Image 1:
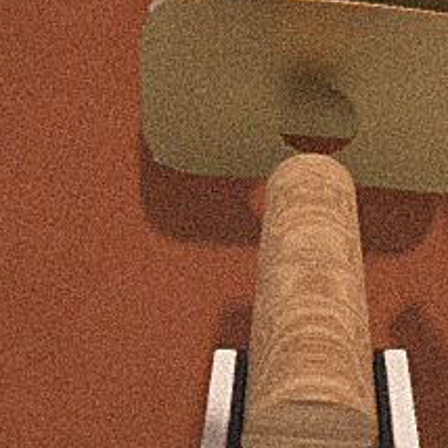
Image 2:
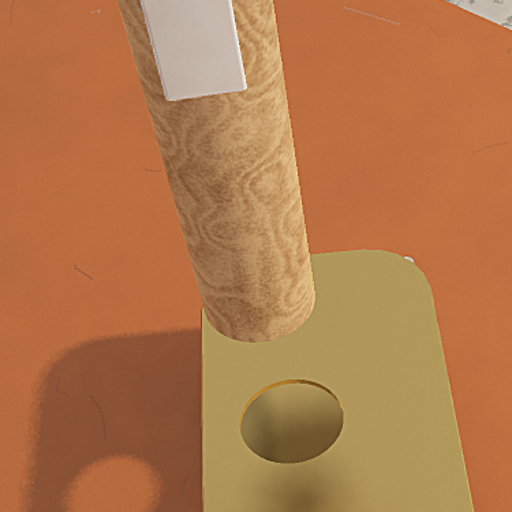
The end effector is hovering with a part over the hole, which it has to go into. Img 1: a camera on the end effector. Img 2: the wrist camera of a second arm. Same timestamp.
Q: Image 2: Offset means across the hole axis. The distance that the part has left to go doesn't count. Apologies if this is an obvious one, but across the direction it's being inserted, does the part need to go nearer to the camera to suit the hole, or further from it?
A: nearer
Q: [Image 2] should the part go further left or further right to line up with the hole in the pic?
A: further right
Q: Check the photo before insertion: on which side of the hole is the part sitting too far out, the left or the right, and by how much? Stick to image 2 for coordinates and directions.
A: The left, 2 mm
